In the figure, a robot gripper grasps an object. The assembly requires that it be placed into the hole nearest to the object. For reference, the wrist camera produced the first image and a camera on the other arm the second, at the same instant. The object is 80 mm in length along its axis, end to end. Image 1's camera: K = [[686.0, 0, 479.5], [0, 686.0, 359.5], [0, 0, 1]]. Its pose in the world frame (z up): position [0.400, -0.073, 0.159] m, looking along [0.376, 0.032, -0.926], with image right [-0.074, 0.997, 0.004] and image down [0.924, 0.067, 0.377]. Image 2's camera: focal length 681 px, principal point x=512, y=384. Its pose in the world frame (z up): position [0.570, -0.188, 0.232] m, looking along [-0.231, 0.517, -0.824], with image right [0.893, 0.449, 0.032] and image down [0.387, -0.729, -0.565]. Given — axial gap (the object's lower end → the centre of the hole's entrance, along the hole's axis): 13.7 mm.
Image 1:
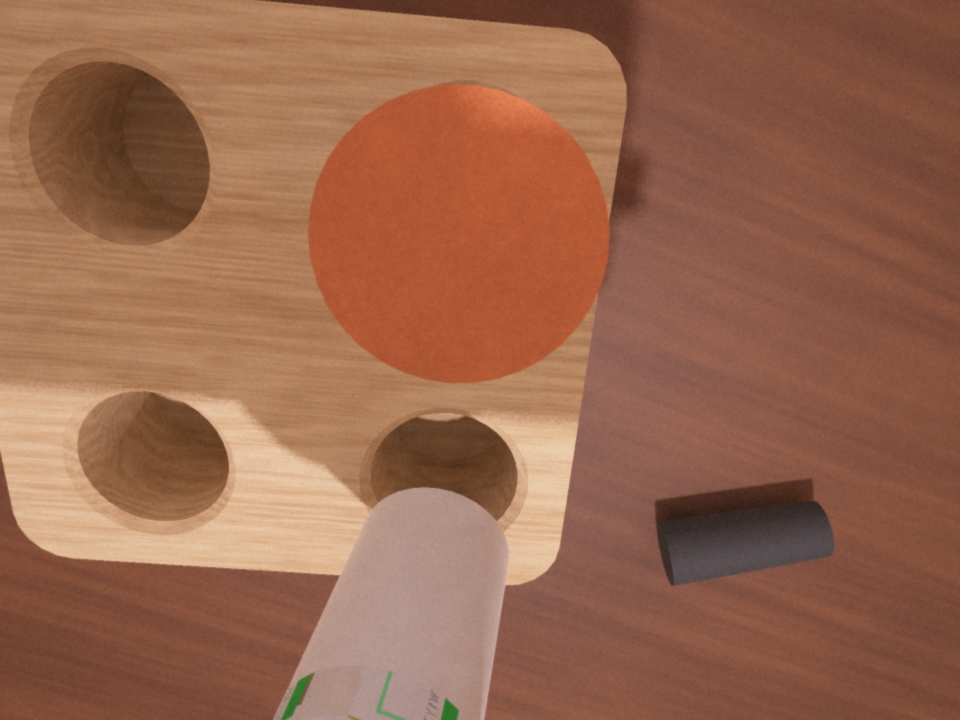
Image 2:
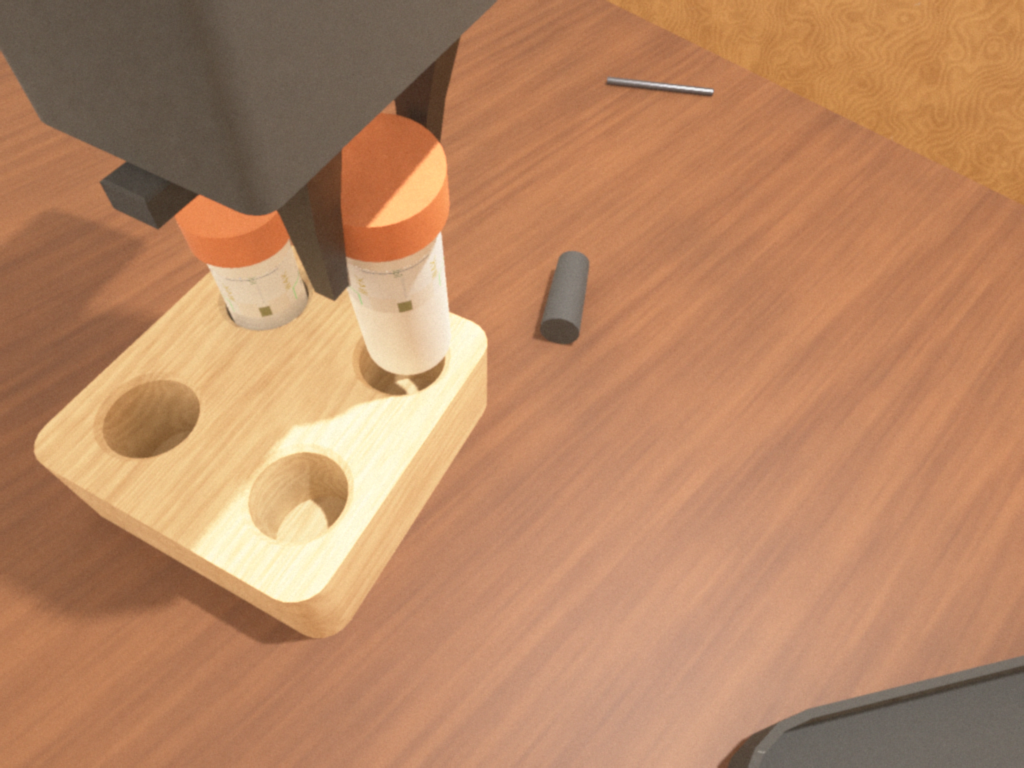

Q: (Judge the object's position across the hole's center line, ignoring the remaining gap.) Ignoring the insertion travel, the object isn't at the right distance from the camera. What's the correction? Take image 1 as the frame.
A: Bring it closer to the camera.

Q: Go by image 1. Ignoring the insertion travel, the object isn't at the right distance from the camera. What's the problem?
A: It's too far from the camera.

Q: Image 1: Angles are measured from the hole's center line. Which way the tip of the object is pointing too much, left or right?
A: It points too much to the right.

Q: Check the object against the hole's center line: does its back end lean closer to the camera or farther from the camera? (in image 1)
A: Farther
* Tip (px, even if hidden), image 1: x=435, y=545
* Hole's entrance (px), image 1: x=443, y=483
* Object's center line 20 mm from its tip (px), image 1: x=410, y=628
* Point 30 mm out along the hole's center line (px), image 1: x=435, y=583
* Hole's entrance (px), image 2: x=401, y=356
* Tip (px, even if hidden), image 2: x=409, y=338
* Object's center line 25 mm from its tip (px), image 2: x=400, y=297
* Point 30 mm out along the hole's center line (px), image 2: x=392, y=299
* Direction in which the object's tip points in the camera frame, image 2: [-0.03, 0.42, 0.91]
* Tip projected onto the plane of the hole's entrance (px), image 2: x=412, y=362
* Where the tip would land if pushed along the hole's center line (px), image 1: x=439, y=503
